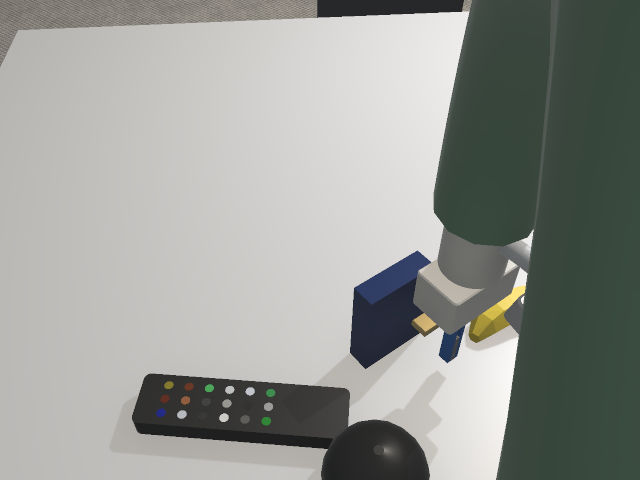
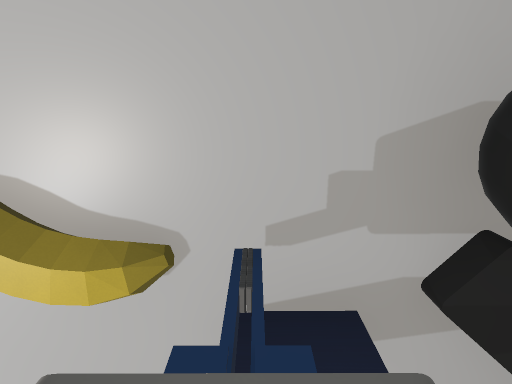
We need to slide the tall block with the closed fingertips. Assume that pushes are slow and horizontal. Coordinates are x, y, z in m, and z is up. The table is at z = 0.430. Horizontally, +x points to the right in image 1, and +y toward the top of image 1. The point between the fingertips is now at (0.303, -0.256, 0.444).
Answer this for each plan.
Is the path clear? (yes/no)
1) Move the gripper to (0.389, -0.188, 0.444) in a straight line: no
